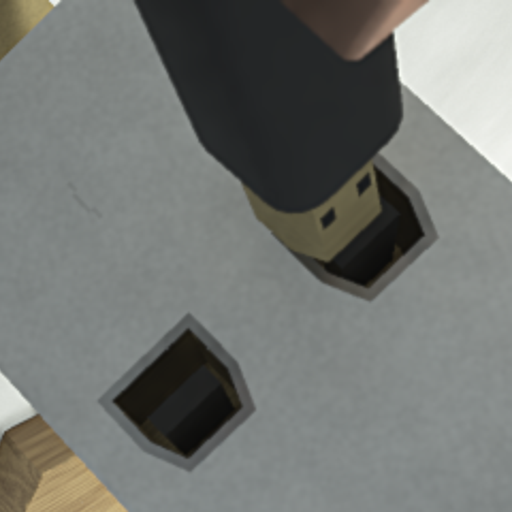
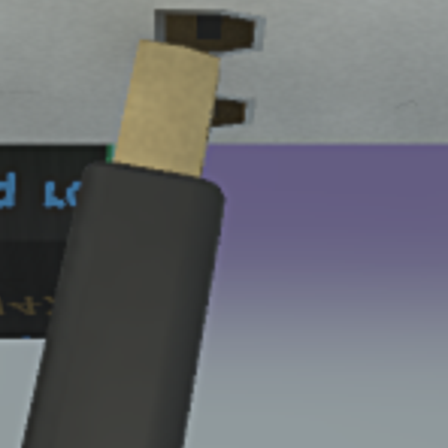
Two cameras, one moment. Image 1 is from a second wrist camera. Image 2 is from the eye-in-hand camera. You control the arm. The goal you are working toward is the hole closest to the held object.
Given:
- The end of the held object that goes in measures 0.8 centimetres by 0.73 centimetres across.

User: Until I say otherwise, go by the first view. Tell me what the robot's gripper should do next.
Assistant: Swing the held object's rear end 7° to the right and 7° nearer to the camera, pivoting on its tip. Shift the held object 3.0 mm to the right and 0.8 mm nearer to the camera. Then guide it straight in.
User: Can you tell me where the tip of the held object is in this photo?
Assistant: (323,210)
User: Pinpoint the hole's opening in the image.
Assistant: (361,228)
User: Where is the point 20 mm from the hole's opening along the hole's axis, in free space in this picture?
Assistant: (367,108)
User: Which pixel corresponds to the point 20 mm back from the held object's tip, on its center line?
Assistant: (275,48)
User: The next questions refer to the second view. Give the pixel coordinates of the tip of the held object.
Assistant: (180,61)
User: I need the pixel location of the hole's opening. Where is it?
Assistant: (209,33)
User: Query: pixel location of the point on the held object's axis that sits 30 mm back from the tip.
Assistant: (113,400)
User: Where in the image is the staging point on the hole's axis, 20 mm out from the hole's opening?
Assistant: (212,253)
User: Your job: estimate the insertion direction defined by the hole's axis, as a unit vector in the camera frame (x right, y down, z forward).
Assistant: [0.00, -0.88, 0.48]
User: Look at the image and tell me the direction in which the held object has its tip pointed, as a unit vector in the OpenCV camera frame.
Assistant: [0.18, -0.86, 0.47]
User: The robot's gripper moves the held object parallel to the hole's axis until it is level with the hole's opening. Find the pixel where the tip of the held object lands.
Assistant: (180,40)
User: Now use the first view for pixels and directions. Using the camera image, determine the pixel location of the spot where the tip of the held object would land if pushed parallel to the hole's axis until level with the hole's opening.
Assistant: (323,220)
